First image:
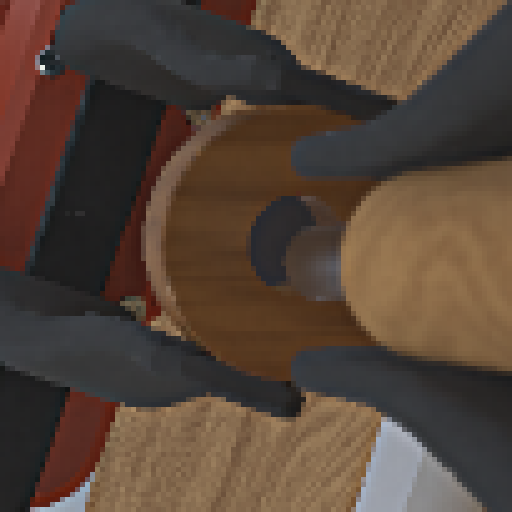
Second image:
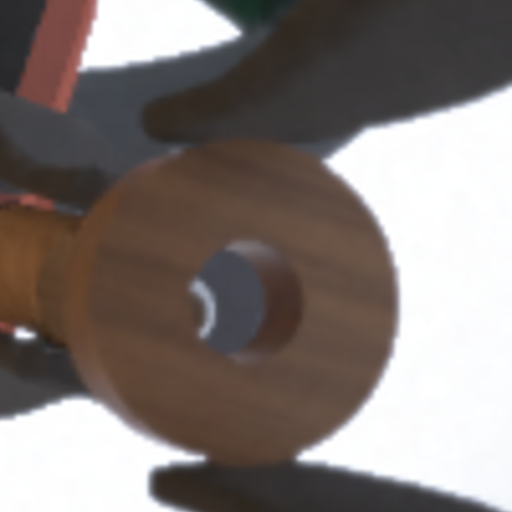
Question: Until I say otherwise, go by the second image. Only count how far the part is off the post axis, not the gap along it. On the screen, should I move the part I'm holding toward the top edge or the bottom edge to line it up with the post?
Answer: bottom
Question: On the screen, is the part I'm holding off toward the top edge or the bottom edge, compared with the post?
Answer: top
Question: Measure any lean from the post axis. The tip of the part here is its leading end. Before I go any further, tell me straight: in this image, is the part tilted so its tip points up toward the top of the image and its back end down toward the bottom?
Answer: No
